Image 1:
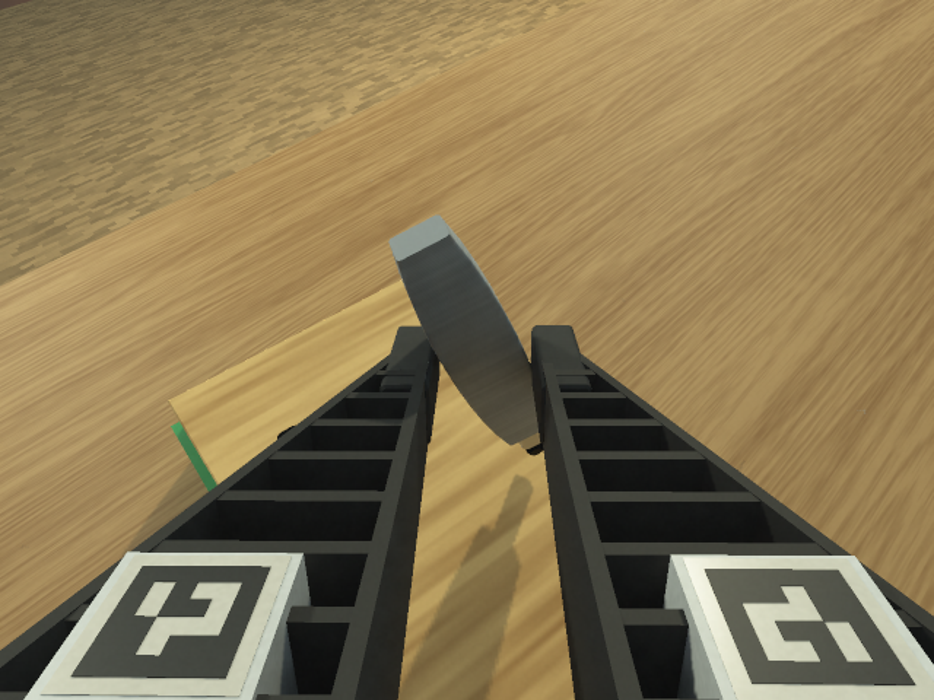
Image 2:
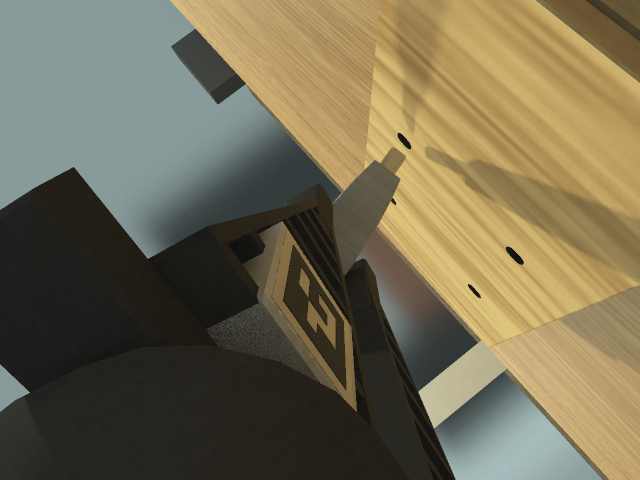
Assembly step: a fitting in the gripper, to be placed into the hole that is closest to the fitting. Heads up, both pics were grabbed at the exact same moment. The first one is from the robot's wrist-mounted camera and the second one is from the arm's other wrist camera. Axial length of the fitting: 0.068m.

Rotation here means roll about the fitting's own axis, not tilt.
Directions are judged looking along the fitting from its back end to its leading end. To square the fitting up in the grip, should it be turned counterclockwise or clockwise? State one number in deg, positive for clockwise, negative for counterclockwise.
+20
